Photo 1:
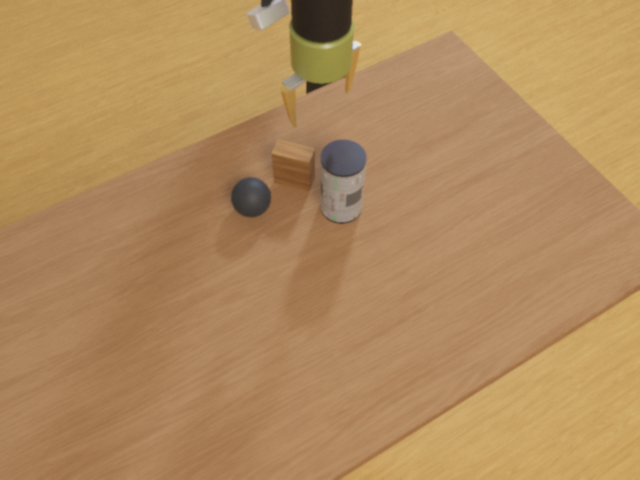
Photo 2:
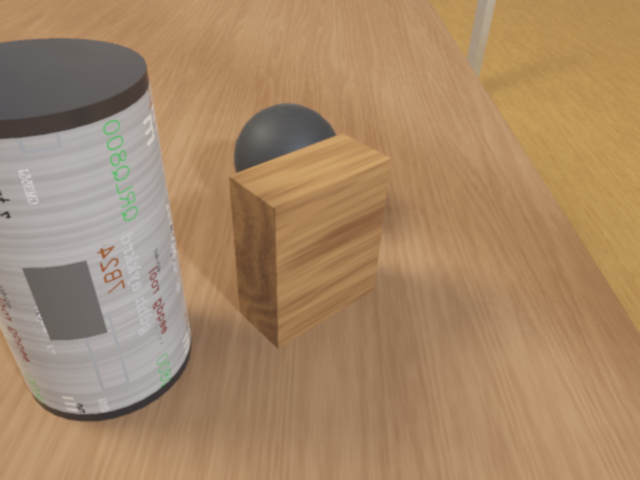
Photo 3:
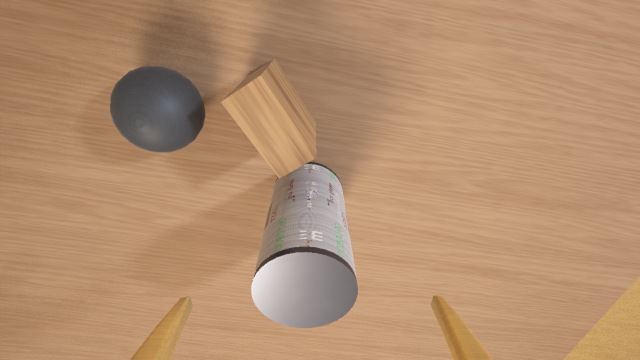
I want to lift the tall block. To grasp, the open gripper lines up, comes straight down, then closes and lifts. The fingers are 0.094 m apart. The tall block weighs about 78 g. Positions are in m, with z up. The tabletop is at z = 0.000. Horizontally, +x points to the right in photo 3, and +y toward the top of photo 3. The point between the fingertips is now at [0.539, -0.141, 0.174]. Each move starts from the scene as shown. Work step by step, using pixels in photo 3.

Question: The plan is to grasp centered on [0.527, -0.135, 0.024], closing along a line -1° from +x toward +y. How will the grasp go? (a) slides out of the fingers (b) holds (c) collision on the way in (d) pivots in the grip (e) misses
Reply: Open fingertips: [239, 142] and [356, 143]
Their height above the table: 0.024 m
Way in: the body of the gripper hits the can at [306, 252].
Answer: c

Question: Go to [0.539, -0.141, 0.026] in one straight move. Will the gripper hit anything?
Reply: Path of the gripper's tip: [312, 301] to [313, 151]
Height above the table: 0.174 m to 0.026 m
After 0.137 m, the body of the gripper hits the can at [316, 252].
Answer: Yes.
